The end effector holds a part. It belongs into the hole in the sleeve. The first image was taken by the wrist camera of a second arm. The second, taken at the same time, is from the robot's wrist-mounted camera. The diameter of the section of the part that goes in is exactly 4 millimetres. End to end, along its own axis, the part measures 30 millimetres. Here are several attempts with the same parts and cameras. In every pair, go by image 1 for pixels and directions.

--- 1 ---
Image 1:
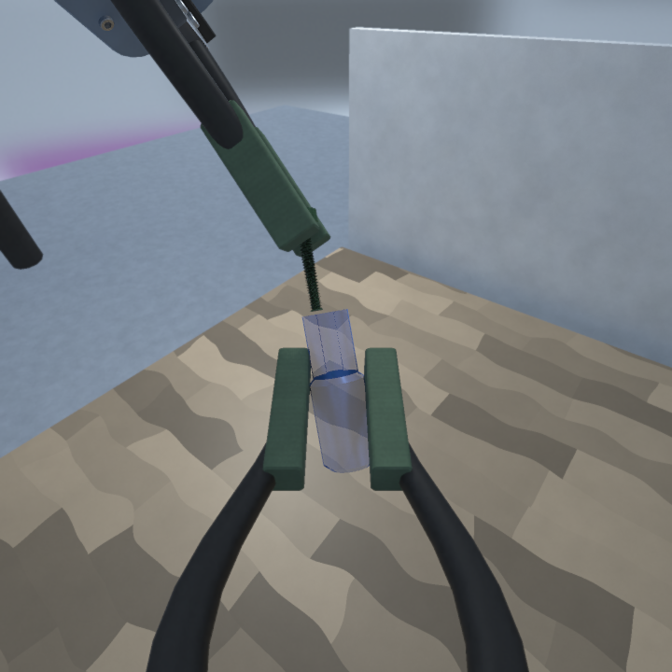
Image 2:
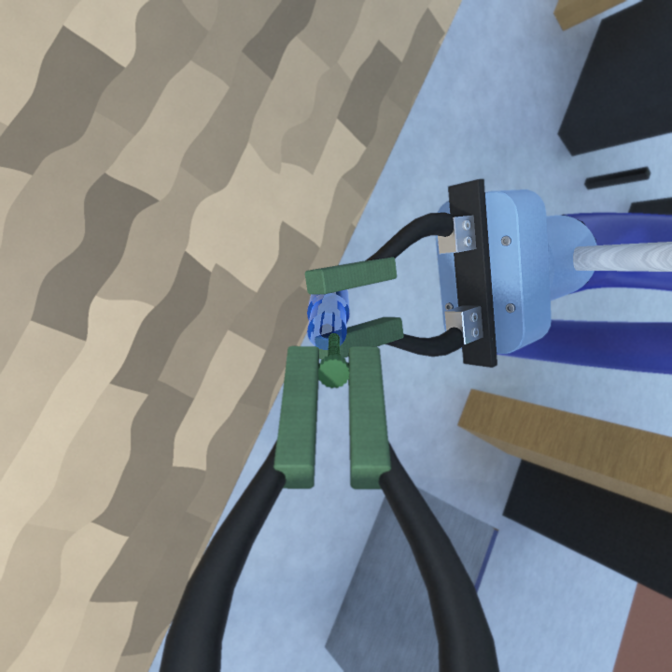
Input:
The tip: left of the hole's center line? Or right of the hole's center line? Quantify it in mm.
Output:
Left, 2.3 mm

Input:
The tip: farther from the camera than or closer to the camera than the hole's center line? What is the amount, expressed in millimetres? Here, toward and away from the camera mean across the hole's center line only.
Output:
Closer, 2.2 mm

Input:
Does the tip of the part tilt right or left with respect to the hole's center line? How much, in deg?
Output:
0 degrees

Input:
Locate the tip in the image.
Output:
[316, 310]

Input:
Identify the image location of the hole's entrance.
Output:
[324, 312]

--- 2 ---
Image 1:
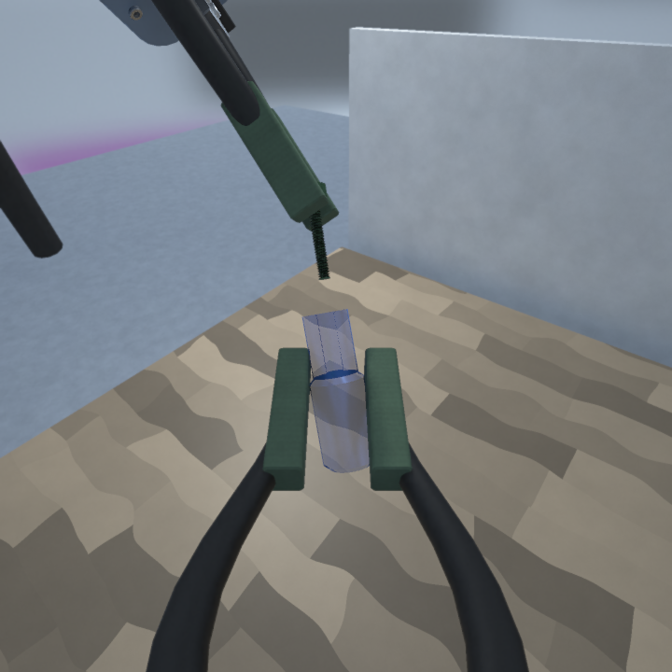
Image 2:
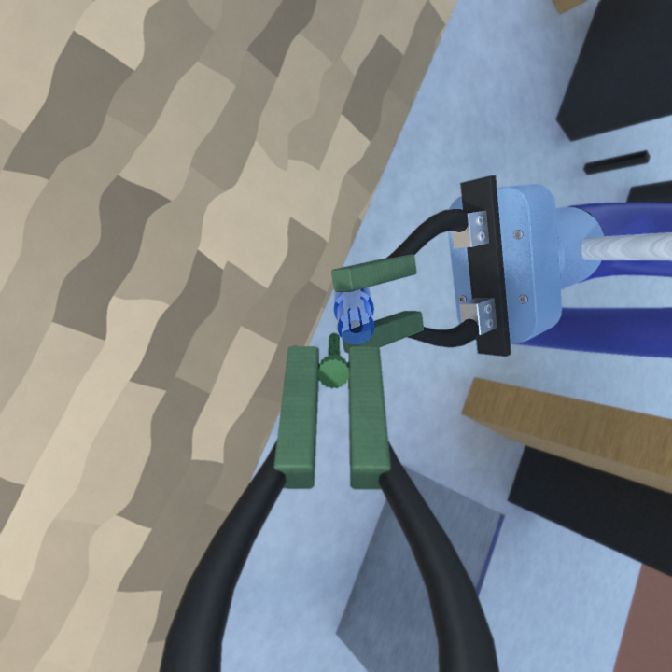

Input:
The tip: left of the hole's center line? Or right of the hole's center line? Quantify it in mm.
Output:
Right, 1.7 mm

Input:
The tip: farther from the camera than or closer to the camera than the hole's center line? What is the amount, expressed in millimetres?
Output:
Farther, 8.0 mm

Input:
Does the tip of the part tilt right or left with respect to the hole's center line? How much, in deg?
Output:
Left, 1 degree

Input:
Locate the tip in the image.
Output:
[324, 279]

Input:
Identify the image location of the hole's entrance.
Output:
[324, 312]

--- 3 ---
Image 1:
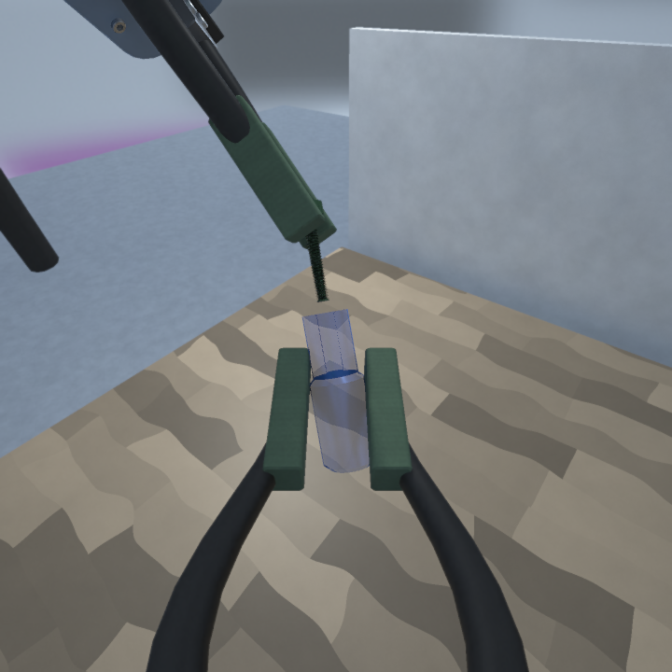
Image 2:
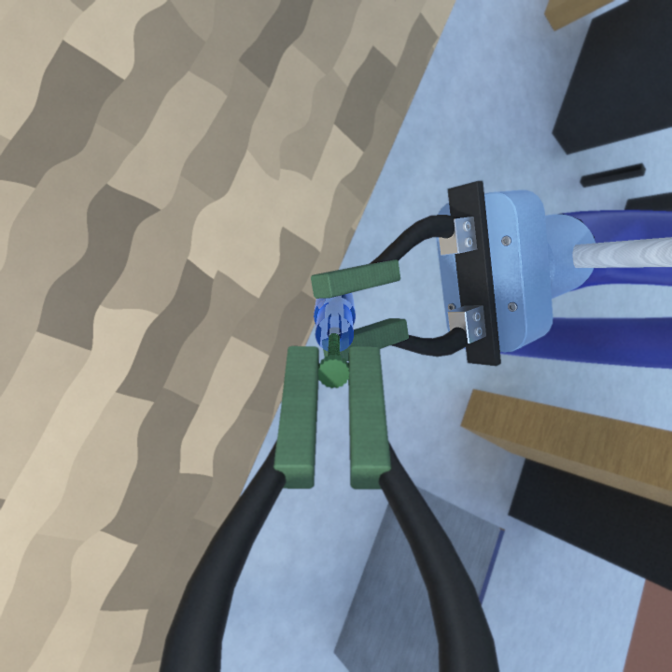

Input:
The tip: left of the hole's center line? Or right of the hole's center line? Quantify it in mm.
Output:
Right, 0.1 mm

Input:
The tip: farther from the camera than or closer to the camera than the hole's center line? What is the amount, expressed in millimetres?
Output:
Farther, 0.1 mm

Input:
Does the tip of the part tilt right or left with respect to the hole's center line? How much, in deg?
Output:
0 degrees

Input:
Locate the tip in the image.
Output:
[323, 301]

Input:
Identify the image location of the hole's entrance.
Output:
[324, 312]

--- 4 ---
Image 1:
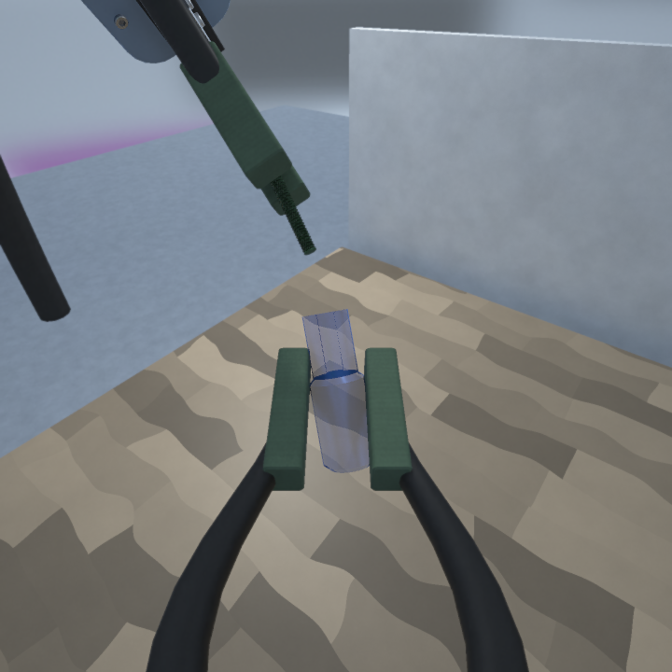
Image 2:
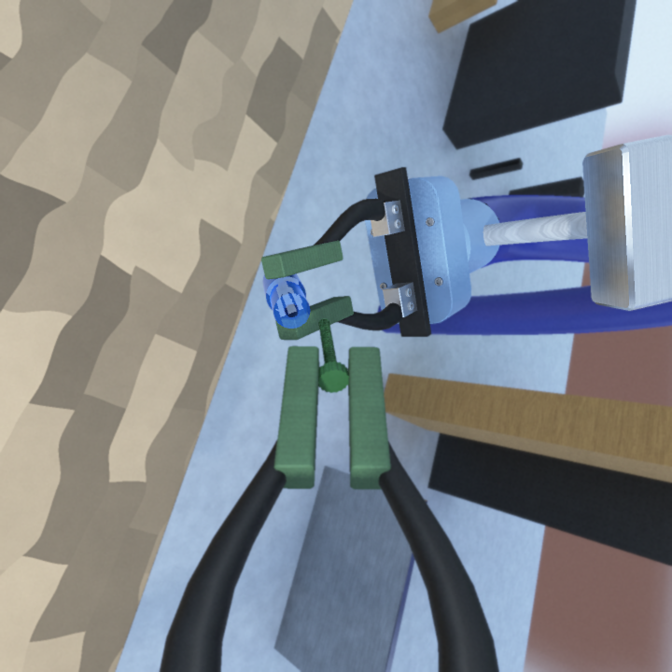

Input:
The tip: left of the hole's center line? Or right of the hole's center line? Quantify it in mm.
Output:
Left, 1.1 mm

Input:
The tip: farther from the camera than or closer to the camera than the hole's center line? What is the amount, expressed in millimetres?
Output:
Closer, 9.2 mm

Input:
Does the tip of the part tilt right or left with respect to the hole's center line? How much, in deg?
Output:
Right, 15 degrees

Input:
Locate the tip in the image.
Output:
[310, 252]

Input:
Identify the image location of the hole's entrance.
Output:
[324, 312]

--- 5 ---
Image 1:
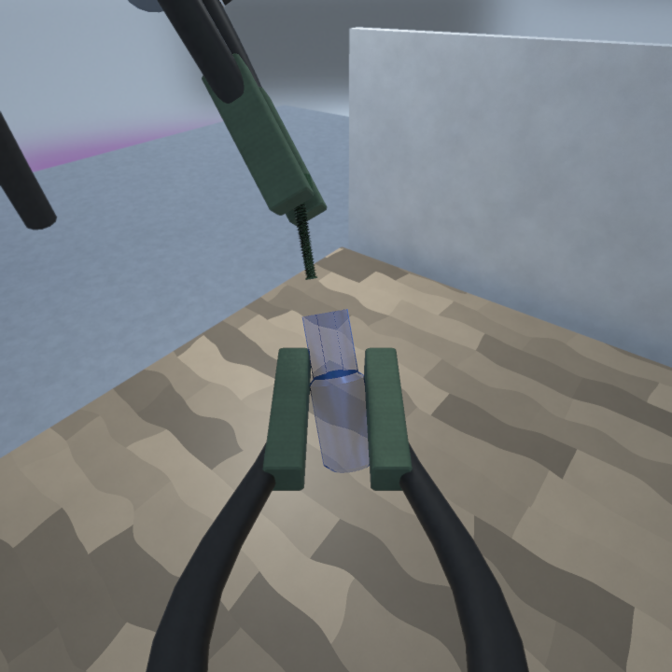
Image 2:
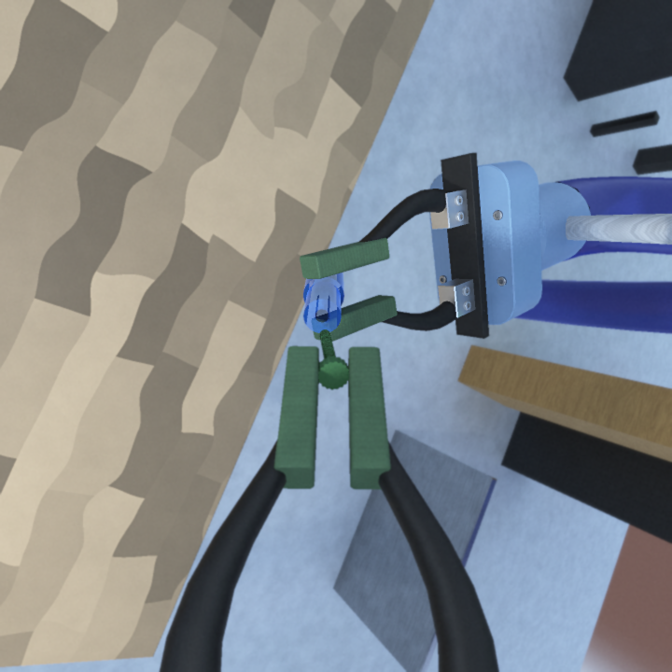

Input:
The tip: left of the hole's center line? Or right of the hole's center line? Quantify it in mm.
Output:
Left, 2.2 mm

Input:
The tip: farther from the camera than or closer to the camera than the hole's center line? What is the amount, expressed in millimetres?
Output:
Closer, 0.8 mm

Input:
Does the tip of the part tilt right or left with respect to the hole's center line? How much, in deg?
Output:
0 degrees

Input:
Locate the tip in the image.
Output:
[311, 278]

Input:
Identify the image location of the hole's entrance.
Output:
[324, 312]
